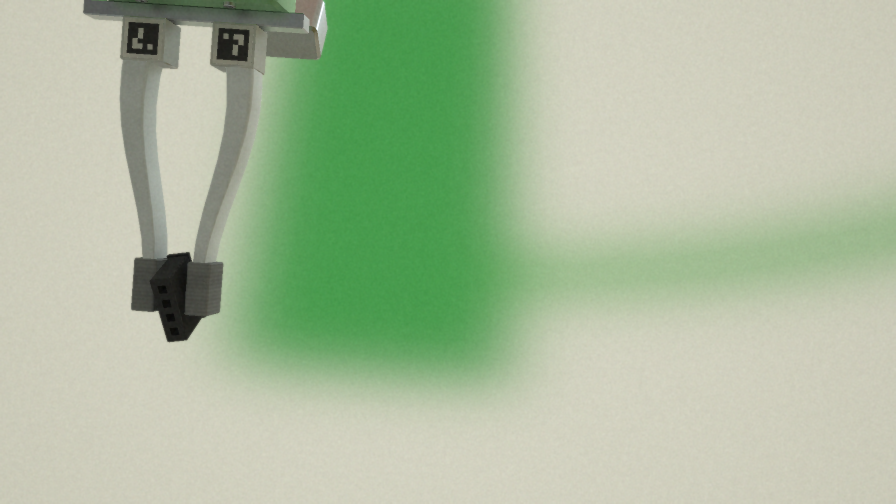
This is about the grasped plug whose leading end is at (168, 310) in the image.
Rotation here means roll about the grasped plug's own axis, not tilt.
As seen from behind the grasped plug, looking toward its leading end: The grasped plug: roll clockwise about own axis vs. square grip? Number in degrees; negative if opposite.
11.8
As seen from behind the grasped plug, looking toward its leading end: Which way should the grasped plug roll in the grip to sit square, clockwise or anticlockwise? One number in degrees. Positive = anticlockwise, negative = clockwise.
11.8
